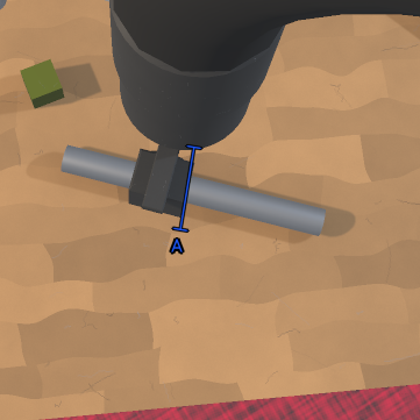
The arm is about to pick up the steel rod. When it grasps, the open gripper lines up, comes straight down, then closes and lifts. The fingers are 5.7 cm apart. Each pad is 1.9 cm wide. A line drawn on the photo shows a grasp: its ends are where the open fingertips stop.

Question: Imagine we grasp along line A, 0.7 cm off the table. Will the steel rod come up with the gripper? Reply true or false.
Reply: true
